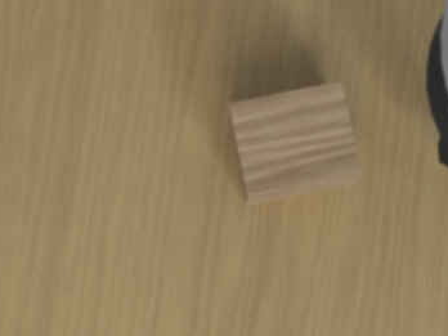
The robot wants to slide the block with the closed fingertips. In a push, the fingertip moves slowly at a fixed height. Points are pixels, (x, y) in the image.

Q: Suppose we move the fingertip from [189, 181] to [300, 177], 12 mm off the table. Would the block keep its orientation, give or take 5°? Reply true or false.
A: false
